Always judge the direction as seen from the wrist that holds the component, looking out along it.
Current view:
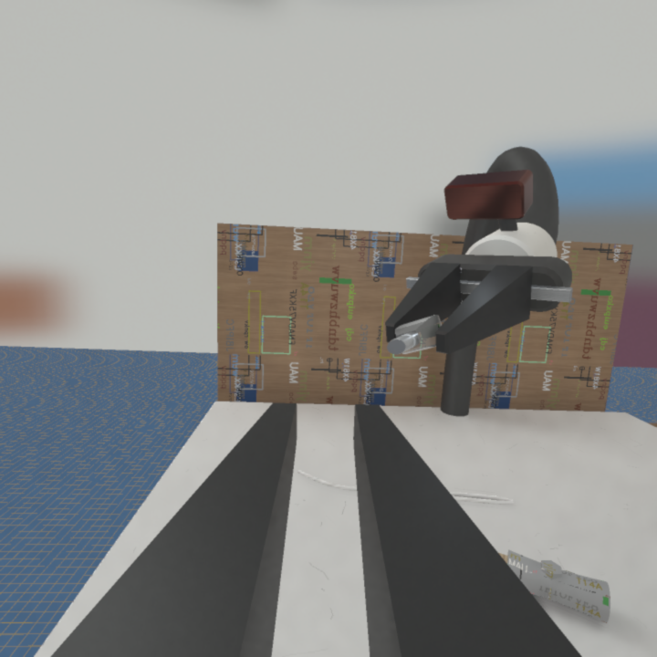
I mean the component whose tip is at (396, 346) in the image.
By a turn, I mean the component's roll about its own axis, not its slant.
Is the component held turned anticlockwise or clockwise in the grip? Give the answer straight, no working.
Clockwise
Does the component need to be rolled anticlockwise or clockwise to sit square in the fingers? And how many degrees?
Anticlockwise, 23°
